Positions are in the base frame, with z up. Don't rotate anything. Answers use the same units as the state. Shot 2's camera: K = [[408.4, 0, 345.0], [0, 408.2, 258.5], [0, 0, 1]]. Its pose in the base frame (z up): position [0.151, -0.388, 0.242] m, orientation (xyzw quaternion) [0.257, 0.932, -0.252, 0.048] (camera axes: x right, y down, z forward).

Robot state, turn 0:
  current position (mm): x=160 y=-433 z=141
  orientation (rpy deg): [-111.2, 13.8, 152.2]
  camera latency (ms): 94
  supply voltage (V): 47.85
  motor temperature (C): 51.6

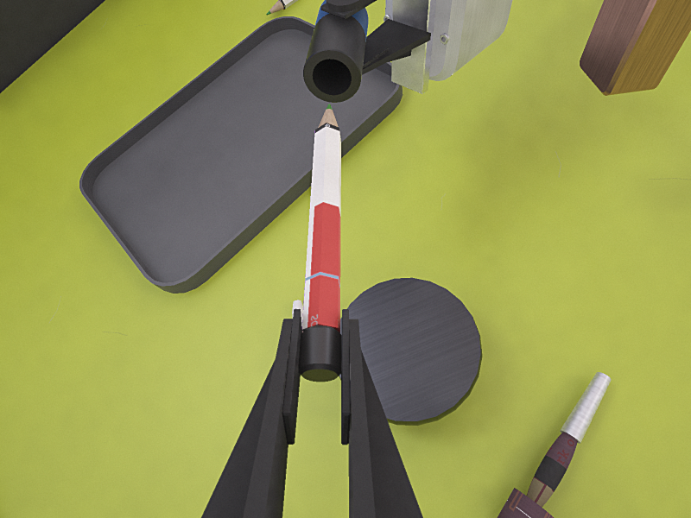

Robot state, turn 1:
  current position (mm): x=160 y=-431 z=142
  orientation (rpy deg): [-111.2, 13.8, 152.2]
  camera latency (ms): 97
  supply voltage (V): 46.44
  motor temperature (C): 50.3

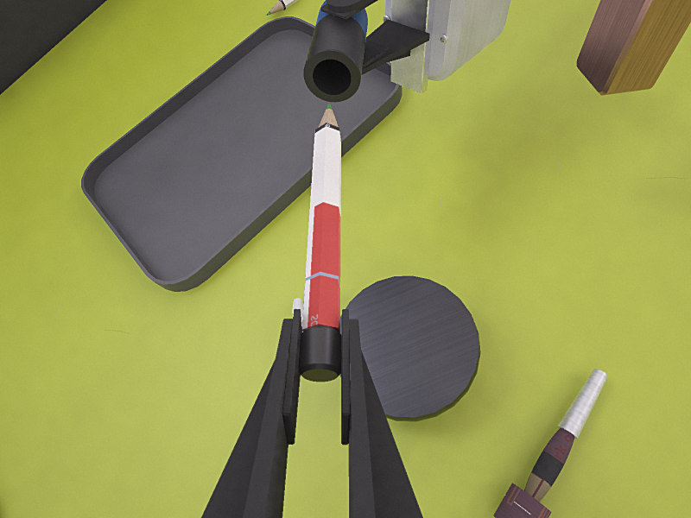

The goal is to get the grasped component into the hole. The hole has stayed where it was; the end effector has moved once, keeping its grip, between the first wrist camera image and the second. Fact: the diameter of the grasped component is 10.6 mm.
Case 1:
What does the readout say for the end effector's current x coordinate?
160
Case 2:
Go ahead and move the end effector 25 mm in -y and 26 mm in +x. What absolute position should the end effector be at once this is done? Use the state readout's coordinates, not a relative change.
x=186 y=-456 z=142
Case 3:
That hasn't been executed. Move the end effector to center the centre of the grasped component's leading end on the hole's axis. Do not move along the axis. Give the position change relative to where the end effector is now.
x=-2 y=0 z=6
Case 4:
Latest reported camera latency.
97 ms
